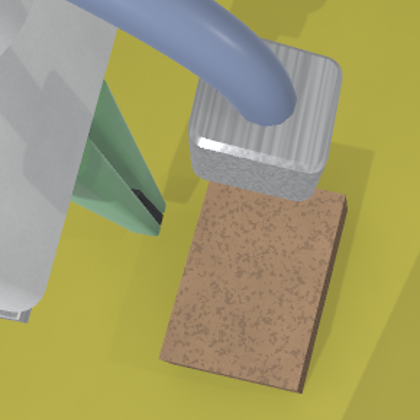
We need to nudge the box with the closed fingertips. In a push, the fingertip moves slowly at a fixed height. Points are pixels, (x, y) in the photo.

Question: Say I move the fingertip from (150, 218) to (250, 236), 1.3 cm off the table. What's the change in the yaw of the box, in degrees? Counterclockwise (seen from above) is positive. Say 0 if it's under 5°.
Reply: -19
